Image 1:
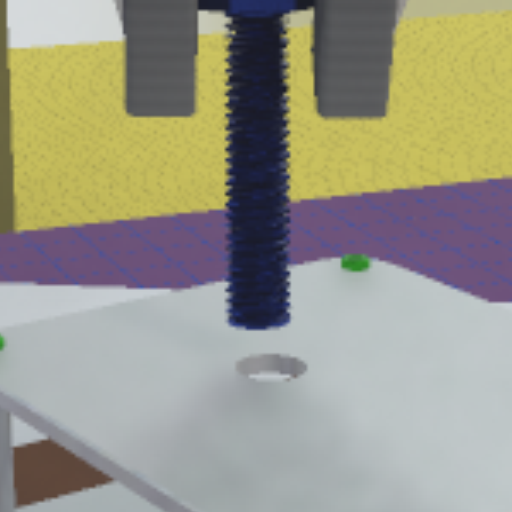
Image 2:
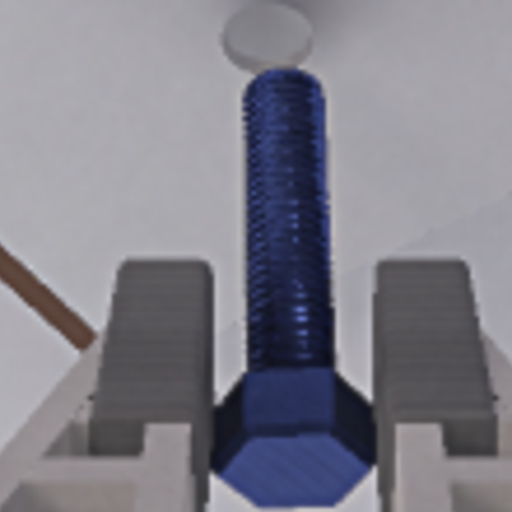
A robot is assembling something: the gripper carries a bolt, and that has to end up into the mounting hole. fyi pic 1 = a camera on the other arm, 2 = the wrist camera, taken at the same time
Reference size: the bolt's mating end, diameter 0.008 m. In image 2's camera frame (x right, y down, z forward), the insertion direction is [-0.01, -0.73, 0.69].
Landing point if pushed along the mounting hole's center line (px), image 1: [257, 358]
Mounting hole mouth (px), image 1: [271, 367]
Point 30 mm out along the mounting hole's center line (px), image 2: [267, 261]
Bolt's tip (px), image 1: [258, 322]
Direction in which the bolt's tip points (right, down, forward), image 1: [0.01, 0.95, 0.31]
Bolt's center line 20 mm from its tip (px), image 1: [257, 155]
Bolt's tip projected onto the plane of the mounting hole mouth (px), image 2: [283, 63]
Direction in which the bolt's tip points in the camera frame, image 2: [-0.02, -0.80, 0.60]
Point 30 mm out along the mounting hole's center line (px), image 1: [275, 118]

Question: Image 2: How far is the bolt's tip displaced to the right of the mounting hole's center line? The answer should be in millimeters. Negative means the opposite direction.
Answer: +1.6
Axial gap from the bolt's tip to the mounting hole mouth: 4.6 mm
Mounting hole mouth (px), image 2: [267, 39]
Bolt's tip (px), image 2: [284, 94]

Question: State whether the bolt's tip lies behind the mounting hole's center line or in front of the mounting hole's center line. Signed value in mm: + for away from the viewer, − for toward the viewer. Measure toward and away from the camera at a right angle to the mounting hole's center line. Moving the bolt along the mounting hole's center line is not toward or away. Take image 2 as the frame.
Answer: +2.9

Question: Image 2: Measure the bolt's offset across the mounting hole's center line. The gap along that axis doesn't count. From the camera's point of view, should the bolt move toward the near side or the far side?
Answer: Toward the near side.

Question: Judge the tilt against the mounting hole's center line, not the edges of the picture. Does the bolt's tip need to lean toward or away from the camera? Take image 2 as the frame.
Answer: It needs to lean away from the camera.

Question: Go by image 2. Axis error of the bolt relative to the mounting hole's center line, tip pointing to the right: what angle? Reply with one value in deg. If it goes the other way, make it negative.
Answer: -1
